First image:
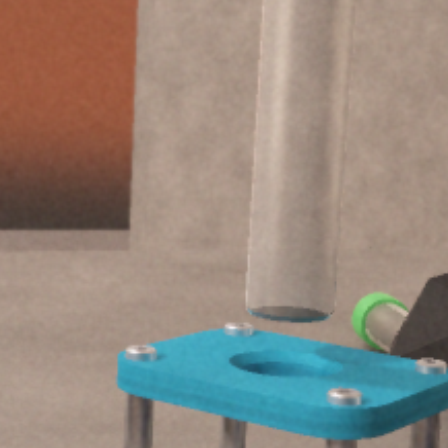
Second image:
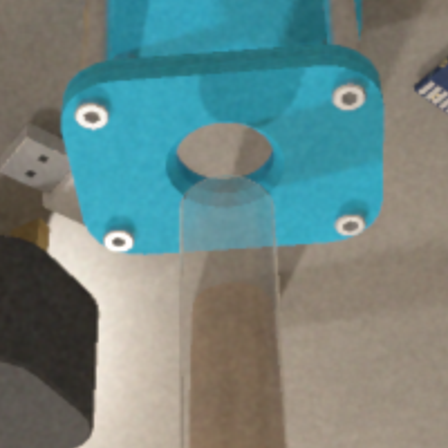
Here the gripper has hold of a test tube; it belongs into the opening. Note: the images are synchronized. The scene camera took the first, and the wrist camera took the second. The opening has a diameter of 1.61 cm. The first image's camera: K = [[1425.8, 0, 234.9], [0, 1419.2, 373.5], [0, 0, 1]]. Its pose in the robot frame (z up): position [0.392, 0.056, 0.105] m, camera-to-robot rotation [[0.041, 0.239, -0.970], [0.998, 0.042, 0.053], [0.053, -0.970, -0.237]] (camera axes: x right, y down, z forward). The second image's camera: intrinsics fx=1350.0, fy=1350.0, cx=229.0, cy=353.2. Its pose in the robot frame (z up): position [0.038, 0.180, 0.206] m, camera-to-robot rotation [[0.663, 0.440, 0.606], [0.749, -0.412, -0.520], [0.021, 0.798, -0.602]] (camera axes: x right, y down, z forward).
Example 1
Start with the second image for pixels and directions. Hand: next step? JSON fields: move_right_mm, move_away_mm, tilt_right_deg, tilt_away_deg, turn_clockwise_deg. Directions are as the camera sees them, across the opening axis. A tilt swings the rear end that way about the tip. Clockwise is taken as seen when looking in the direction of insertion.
{"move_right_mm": -0.1, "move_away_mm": 0.0, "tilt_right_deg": 0, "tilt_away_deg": 0, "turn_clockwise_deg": 0}
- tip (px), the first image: (289,314)
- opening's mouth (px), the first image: (285,363)
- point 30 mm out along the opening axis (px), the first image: (297,187)
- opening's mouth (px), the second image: (225,166)
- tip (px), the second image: (226,205)
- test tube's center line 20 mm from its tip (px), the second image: (229,302)
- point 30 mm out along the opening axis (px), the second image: (229,309)
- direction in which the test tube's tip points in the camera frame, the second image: [-0.02, -0.80, 0.60]
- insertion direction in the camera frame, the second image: [-0.02, -0.80, 0.60]
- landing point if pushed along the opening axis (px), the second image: (225,166)
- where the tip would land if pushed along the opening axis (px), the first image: (286,363)
